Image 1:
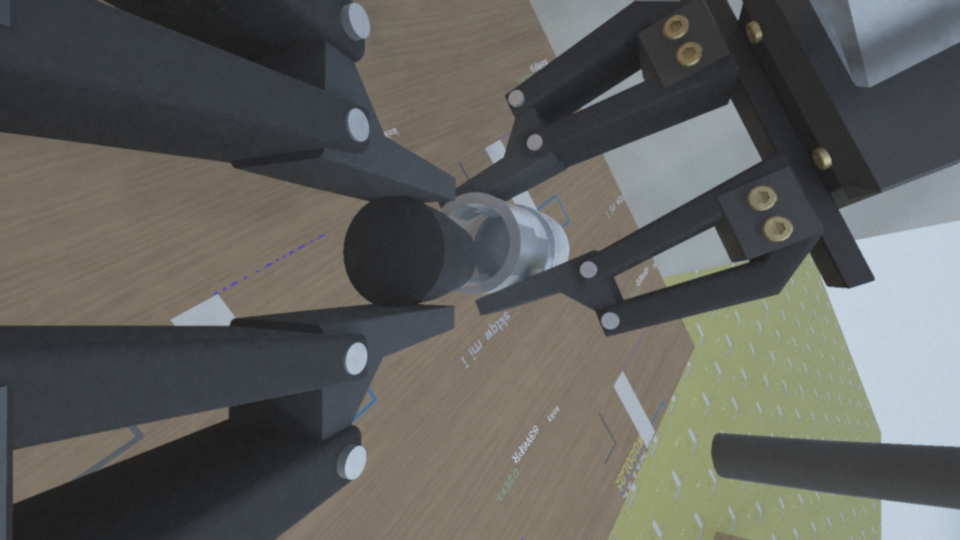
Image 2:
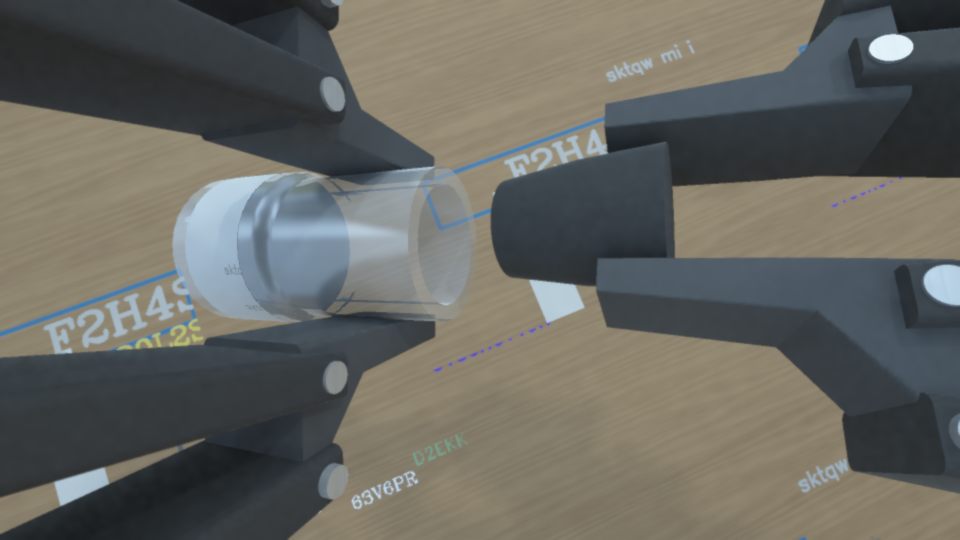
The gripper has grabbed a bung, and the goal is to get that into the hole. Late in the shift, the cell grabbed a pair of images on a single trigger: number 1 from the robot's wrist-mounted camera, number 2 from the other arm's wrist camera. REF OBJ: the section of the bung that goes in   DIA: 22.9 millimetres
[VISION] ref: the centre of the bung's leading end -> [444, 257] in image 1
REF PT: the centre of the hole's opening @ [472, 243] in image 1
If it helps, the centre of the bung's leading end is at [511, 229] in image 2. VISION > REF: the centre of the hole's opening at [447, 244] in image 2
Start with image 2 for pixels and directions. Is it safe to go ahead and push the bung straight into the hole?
Not yet. Tilt the bung's tail end 2° toward the bottom of the picture and 6° further from the camera, pivoting on its leading end. Shift the bung 2.7 mm toward the bottom of the picture and 4.7 mm nearer to the camera. Then slide it straight in.
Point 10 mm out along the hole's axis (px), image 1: [457, 241]
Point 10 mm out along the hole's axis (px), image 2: [495, 243]
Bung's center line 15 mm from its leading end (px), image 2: [587, 223]
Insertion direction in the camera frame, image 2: [-0.93, 0.00, 0.36]
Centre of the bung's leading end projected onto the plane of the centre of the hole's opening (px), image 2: [457, 231]
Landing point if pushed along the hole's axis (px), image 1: [463, 258]
